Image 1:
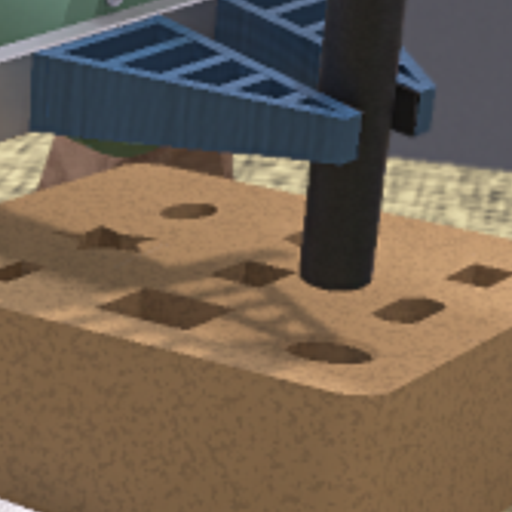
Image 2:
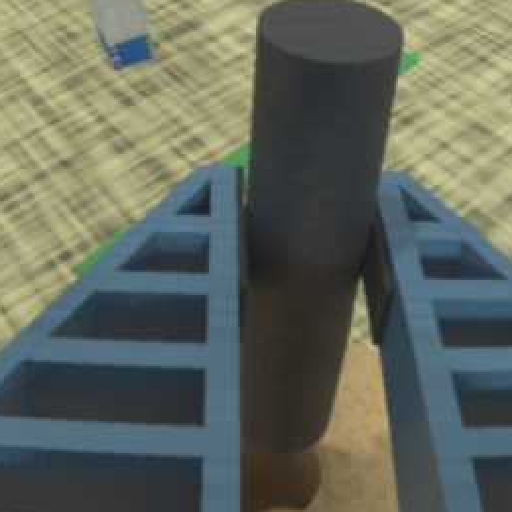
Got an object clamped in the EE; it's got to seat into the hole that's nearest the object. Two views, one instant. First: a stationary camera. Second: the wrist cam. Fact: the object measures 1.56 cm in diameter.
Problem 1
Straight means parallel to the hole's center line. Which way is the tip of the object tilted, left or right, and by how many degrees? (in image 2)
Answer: Left, 10 degrees
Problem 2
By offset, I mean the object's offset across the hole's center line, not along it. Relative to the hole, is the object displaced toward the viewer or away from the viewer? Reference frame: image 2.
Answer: Away from the viewer
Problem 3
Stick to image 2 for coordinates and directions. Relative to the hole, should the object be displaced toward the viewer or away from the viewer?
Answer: Toward the viewer
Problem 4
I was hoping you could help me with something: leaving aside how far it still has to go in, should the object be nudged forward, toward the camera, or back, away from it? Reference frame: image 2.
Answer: forward
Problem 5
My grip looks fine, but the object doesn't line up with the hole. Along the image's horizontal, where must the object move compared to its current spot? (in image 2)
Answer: To the left of it.
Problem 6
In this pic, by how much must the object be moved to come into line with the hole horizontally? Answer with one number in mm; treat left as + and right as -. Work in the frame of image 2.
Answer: +3.6 mm
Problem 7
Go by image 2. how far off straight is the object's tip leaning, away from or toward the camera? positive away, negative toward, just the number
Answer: -5°
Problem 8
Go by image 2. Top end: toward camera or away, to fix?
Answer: toward
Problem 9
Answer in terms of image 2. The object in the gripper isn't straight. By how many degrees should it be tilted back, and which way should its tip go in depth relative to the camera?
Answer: 5°, tip away from the camera
